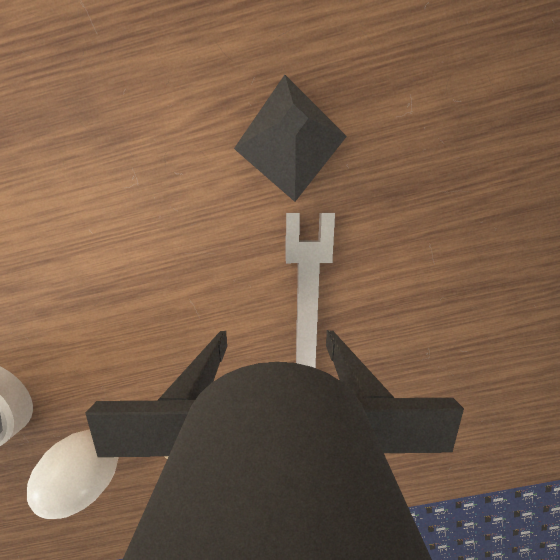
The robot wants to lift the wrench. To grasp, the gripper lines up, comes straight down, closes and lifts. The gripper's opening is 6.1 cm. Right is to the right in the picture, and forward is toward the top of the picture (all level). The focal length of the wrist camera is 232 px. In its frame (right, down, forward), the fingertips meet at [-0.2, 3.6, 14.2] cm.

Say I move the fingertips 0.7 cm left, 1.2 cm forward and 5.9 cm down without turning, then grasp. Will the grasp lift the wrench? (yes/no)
no

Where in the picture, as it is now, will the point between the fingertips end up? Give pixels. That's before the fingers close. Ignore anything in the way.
[268, 289]

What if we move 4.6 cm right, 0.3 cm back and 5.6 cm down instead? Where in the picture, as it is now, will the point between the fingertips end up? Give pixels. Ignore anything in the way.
[330, 307]

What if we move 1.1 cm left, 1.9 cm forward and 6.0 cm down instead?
[263, 281]

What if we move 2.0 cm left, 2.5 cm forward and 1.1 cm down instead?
[245, 294]
